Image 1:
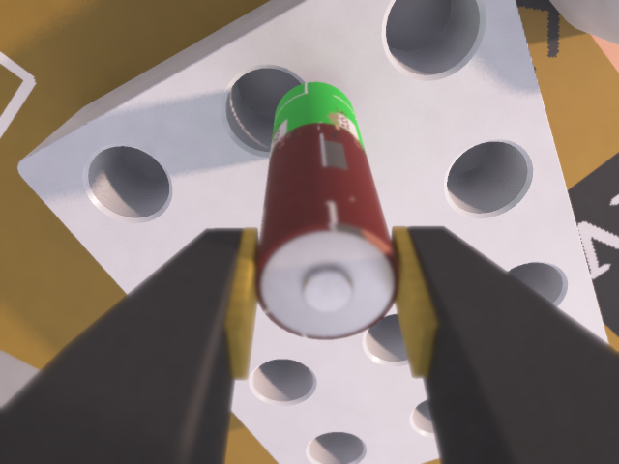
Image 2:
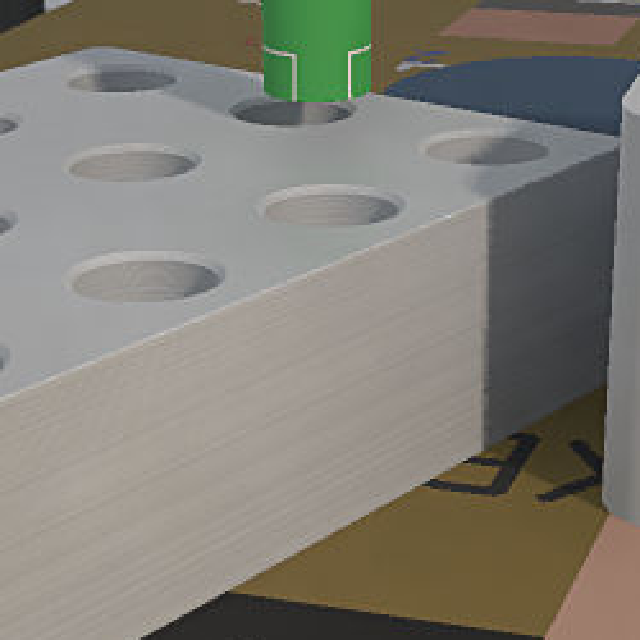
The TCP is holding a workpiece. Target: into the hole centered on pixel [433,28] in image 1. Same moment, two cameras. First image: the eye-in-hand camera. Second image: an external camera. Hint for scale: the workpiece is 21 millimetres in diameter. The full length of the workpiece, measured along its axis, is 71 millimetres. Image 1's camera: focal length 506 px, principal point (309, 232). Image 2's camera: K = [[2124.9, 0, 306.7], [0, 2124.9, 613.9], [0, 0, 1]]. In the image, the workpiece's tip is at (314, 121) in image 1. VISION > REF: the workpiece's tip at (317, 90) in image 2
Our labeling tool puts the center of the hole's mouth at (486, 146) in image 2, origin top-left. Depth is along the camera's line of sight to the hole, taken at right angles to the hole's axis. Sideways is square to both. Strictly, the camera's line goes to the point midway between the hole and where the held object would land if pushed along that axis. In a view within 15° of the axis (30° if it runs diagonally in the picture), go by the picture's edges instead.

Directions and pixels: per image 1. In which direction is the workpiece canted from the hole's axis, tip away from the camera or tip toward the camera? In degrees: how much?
Toward, 0.2°

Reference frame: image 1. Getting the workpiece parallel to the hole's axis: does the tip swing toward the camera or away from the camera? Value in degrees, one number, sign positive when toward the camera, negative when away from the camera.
-0.2

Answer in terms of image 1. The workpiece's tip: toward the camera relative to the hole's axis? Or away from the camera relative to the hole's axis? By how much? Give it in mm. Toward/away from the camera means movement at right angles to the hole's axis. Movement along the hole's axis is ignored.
Away, 5.6 mm

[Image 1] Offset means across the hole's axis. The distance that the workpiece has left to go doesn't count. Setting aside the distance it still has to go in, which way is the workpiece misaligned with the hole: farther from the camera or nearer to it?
Farther
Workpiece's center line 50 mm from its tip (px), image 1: (322, 217)
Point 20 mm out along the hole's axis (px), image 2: (489, 39)
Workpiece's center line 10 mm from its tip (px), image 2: (316, 38)
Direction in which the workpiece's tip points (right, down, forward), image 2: [0.01, 0.88, 0.47]
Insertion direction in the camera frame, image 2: [0.02, 0.89, 0.46]
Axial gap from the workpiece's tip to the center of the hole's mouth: 6.6 mm
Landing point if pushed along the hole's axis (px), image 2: (317, 123)
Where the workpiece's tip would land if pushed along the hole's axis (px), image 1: (314, 113)
